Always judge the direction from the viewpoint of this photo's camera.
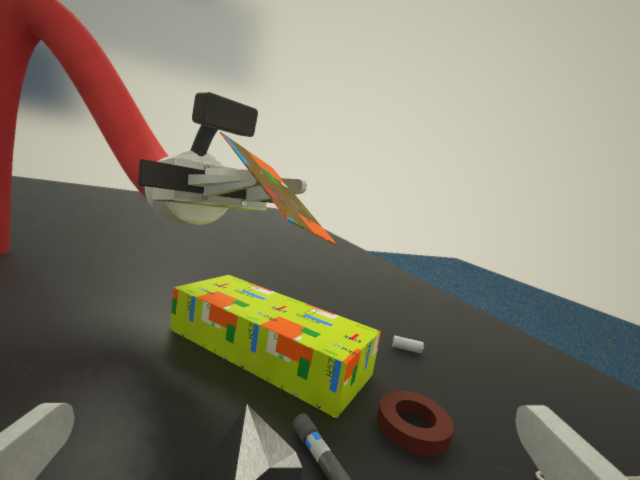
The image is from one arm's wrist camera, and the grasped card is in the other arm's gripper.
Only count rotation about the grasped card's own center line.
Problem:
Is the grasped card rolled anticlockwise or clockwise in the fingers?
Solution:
clockwise
